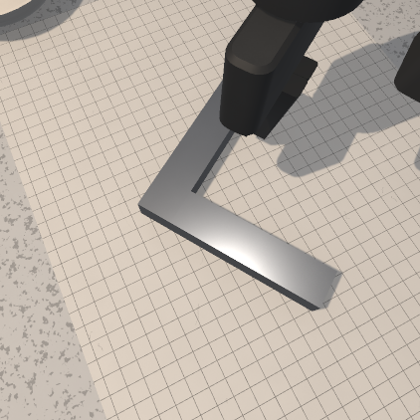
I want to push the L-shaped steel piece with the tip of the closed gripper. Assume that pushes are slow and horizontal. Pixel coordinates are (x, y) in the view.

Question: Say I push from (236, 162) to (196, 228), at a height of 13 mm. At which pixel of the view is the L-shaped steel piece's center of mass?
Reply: (224, 182)

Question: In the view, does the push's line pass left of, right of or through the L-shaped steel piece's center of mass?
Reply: Through it

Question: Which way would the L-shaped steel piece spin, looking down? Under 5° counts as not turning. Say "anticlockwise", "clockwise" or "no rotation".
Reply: no rotation
